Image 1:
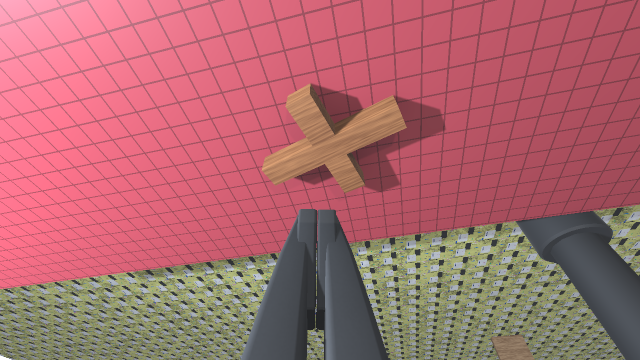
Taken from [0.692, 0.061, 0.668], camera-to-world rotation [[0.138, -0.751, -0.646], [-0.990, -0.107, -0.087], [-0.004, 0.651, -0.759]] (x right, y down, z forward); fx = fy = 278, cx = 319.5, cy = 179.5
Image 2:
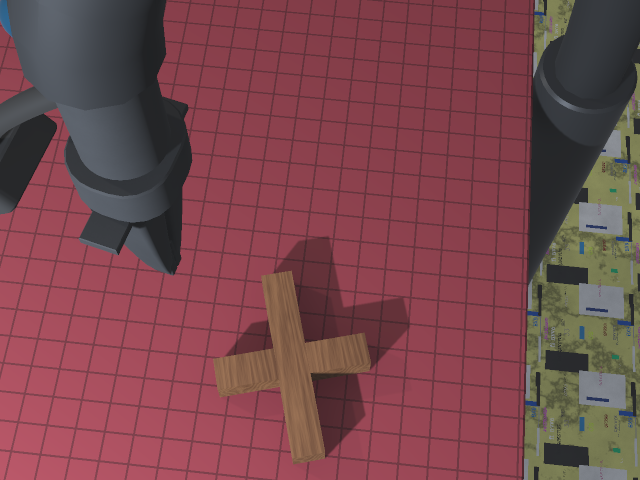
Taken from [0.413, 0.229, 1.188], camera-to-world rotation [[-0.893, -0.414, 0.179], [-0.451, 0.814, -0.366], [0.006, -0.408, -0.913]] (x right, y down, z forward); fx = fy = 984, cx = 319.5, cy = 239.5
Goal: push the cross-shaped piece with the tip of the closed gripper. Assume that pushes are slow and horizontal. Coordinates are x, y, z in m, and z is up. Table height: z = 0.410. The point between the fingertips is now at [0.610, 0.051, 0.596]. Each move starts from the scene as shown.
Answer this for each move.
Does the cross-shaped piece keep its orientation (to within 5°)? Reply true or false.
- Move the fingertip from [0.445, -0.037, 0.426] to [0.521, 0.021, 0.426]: true
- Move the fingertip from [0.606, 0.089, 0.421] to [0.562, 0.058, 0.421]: true
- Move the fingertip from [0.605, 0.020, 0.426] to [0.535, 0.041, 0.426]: false
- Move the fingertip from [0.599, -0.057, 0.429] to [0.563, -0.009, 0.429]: true
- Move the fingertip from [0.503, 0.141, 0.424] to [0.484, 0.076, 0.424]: false
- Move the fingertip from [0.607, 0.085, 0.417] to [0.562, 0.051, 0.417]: true
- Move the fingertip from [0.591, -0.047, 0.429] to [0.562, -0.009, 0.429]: true
